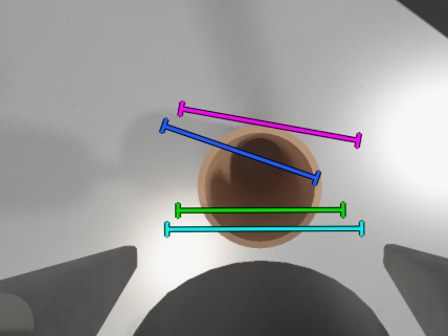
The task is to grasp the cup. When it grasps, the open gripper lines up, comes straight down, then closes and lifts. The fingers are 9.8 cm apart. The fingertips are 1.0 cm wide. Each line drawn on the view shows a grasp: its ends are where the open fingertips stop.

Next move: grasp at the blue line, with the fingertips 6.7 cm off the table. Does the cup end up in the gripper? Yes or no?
Yes
